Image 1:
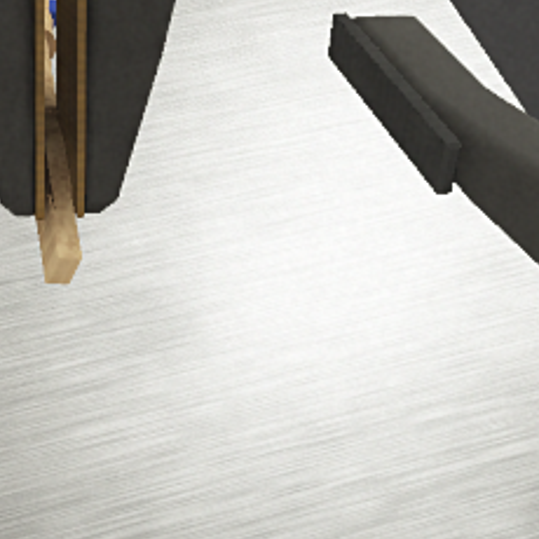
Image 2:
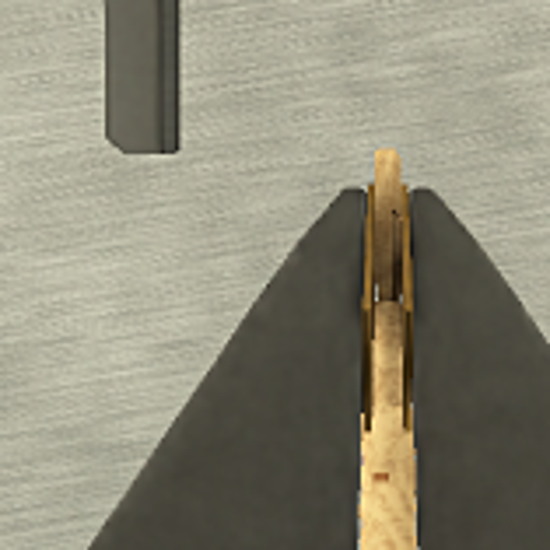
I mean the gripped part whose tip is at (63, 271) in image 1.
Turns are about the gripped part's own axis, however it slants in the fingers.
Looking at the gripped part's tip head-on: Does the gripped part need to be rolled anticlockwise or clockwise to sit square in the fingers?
anticlockwise
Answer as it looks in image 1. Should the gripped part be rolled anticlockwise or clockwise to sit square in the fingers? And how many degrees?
11° anticlockwise
